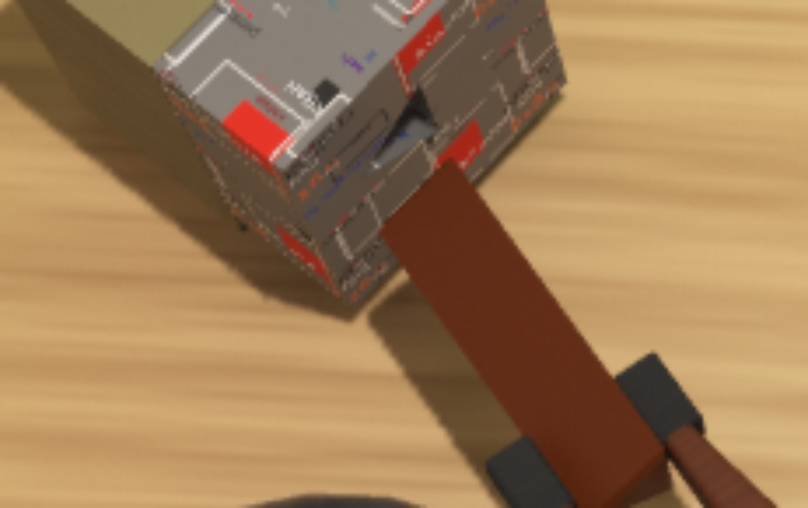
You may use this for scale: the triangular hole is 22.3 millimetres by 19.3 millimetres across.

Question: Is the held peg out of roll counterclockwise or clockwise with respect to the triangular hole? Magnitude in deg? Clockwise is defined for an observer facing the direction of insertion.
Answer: 0°
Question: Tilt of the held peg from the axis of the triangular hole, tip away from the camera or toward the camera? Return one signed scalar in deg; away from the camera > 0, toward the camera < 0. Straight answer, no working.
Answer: 3
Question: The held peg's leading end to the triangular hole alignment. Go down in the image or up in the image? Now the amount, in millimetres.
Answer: Up, 6.6 mm
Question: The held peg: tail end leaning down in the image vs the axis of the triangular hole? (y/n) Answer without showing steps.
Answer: Yes
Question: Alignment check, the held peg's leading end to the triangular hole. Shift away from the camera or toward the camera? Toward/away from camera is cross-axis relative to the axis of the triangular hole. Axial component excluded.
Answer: Away
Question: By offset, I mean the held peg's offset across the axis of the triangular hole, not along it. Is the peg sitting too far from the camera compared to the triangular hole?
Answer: No
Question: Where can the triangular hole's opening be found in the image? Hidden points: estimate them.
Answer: [406, 130]
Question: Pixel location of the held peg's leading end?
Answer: [429, 192]
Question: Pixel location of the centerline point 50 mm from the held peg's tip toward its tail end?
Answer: [574, 392]
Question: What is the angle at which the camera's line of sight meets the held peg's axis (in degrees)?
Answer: 66°
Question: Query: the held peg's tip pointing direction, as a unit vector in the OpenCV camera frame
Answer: [-0.59, -0.76, 0.26]
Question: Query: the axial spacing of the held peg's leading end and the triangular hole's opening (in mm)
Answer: 14.0 mm
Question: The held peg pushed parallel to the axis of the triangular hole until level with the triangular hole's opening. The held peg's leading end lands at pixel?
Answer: [375, 150]
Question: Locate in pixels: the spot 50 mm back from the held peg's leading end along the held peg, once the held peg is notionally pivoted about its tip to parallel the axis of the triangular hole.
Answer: [627, 346]
